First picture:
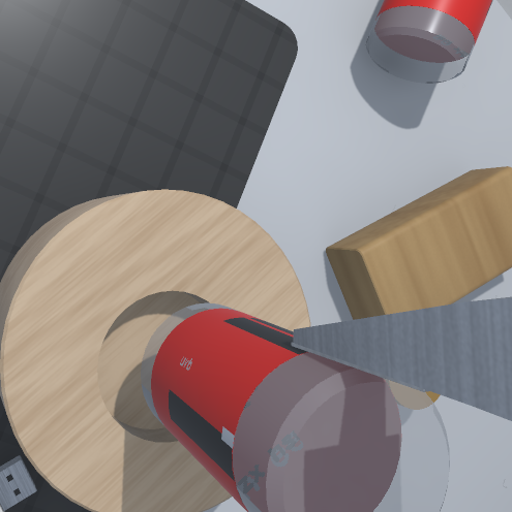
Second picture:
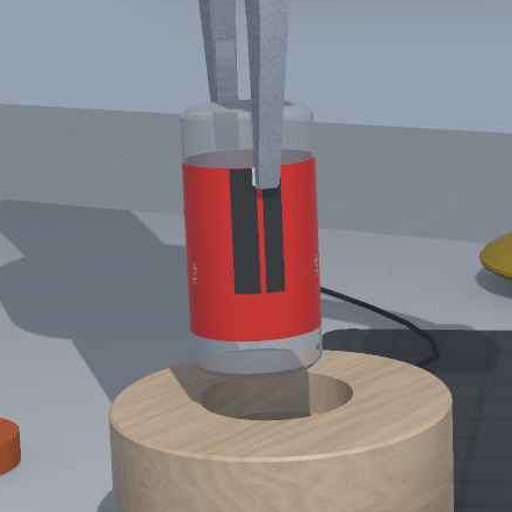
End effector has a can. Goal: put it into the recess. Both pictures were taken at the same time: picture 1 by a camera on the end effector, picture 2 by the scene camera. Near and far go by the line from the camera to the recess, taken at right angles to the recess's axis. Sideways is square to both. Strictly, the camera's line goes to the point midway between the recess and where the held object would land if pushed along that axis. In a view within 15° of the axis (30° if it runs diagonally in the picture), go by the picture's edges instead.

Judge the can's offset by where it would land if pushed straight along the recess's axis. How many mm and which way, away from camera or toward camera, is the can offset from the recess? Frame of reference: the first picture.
3.8 mm away from the camera.
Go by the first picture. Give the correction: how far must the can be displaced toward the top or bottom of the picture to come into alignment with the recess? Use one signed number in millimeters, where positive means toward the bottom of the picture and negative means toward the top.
+4.0 mm
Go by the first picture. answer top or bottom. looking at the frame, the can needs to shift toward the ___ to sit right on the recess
bottom
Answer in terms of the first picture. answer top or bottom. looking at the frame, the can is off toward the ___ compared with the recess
top
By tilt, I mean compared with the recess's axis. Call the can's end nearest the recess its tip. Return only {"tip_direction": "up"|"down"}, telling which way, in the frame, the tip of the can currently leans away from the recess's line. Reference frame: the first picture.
{"tip_direction": "up"}
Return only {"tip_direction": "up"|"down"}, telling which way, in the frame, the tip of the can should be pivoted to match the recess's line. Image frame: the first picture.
{"tip_direction": "down"}
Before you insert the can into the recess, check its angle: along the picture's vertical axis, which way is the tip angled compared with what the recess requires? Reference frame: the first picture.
Up
